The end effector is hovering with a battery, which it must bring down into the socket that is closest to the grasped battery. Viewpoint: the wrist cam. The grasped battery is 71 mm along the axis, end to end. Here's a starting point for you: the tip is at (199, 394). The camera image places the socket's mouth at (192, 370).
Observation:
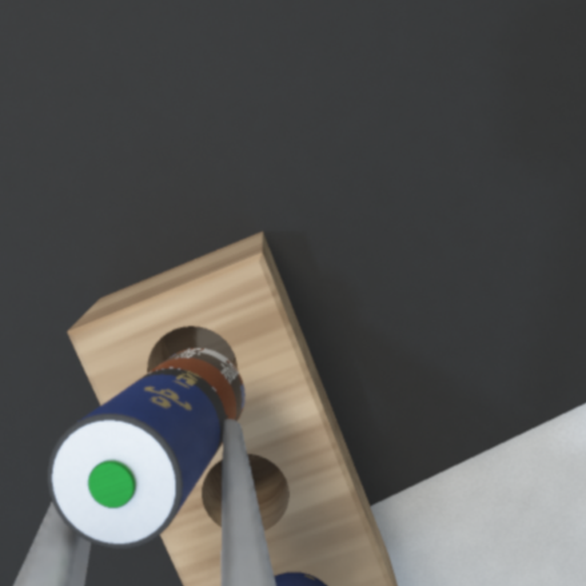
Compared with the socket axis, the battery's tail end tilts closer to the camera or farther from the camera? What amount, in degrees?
4° closer

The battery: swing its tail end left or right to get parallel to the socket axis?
Right

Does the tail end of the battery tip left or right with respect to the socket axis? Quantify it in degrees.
8° left

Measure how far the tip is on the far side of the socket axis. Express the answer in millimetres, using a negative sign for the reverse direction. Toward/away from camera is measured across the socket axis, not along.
-3

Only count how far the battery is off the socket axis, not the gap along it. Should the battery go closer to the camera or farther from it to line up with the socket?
Farther
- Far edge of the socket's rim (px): (180, 412)
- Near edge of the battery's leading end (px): (211, 350)
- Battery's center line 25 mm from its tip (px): (176, 418)
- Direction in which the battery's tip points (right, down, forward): [0.21, -0.20, 0.96]
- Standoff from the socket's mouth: 29 mm
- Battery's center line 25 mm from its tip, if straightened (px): (190, 430)
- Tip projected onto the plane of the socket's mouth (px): (207, 361)
